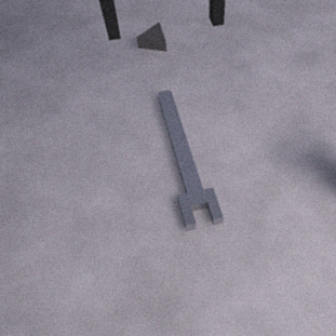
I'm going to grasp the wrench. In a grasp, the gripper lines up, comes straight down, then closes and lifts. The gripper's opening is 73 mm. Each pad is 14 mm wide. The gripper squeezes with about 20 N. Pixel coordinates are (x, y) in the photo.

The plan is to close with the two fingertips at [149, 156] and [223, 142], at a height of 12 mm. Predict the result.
The fingers miss it, and close on air.
